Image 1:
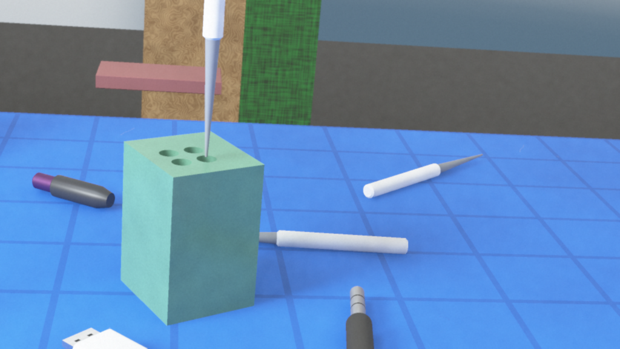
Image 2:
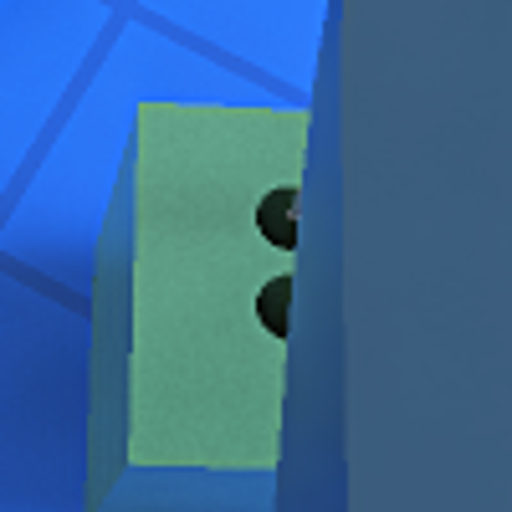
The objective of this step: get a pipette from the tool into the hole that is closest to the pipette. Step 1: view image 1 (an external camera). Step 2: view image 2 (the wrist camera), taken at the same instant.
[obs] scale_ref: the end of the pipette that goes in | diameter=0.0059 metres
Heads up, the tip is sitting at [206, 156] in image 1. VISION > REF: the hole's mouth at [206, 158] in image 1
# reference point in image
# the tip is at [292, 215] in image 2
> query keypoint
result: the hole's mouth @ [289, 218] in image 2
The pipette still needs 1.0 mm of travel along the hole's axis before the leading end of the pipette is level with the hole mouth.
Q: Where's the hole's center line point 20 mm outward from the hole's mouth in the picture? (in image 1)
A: [209, 112]
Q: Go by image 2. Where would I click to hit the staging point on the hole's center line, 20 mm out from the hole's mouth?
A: [323, 163]
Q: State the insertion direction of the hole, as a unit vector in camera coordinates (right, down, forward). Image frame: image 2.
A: [-0.05, 0.46, 0.88]
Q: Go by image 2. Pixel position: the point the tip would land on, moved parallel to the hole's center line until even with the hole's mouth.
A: [291, 218]
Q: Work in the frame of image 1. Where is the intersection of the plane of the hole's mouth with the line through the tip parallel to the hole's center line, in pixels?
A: [206, 158]
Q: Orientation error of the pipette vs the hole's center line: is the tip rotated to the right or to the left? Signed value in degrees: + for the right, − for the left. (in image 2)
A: 0
